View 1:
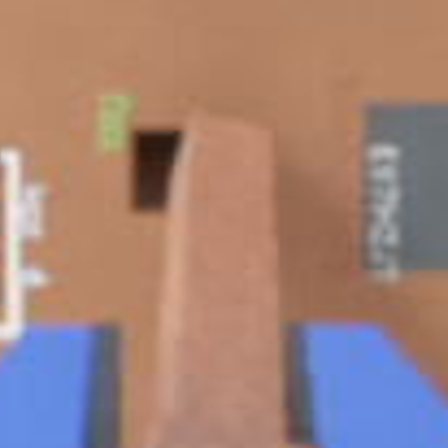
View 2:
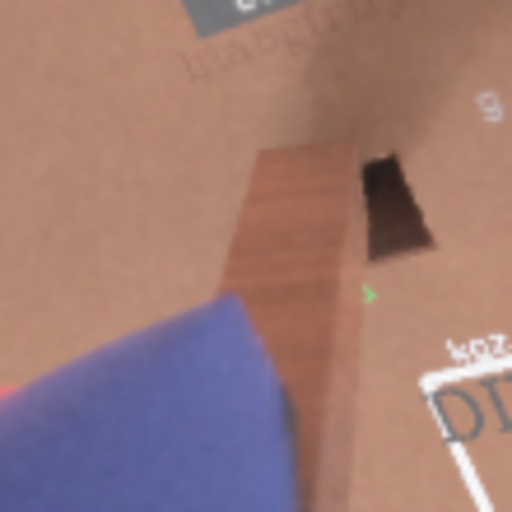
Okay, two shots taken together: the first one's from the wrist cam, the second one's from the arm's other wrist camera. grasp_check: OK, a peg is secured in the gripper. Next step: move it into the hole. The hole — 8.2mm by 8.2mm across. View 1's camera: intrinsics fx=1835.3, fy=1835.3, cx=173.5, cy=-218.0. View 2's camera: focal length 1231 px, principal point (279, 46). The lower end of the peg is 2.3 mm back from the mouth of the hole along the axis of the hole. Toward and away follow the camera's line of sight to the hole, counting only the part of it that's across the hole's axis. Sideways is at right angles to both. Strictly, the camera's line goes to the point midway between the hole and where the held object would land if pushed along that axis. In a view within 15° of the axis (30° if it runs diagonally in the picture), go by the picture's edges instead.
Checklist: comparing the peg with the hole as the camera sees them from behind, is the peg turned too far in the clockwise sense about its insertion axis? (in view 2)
Yes

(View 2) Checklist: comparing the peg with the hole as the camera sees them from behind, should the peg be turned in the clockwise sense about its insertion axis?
No

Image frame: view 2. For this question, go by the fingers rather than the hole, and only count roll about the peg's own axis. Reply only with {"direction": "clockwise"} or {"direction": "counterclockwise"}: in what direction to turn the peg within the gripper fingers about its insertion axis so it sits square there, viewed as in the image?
{"direction": "counterclockwise"}

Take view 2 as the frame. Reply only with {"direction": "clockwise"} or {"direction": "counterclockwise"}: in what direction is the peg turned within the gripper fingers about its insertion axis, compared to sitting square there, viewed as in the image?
{"direction": "clockwise"}

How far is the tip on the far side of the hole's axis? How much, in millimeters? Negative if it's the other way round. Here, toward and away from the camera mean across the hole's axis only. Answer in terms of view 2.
-1.4

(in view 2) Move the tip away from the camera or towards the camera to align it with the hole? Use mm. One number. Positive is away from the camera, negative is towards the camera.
+1.4

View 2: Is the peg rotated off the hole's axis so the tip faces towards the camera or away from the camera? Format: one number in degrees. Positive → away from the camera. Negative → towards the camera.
+6

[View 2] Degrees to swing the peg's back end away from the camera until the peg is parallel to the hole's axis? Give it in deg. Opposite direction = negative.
+6

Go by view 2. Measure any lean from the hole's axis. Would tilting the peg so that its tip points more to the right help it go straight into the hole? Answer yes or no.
yes

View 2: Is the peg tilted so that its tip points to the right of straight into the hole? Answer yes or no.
no

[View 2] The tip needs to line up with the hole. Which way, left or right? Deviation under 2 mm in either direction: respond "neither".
right
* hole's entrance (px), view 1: (174, 172)
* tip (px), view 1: (220, 154)
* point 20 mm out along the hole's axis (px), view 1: (174, 225)
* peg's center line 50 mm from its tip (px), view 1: (215, 429)
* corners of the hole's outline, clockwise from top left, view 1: (132, 130), (216, 130), (216, 213), (132, 213)
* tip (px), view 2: (314, 188)
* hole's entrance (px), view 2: (367, 215)
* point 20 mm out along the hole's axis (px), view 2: (307, 356)
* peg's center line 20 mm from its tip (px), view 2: (291, 320)
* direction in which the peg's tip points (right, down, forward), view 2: [0.10, -0.31, 0.94]
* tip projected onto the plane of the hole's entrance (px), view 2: (321, 175)
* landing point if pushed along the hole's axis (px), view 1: (220, 149)

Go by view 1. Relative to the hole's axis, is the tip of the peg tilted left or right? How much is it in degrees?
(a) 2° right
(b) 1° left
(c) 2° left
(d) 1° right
a

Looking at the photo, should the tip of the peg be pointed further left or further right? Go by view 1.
It should be pointed further left.

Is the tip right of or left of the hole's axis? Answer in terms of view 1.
right
